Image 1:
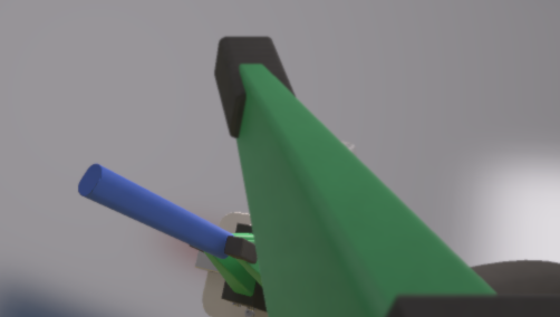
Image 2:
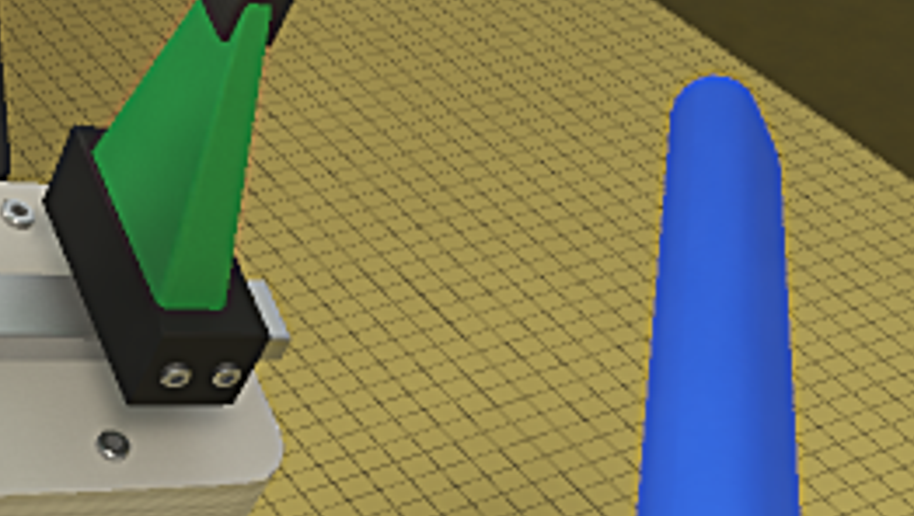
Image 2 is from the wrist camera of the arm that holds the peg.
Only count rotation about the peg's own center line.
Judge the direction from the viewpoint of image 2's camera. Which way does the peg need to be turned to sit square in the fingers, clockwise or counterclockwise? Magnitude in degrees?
clockwise, 24 deg
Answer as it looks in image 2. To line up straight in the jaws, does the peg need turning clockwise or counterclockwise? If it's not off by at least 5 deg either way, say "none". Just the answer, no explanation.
clockwise
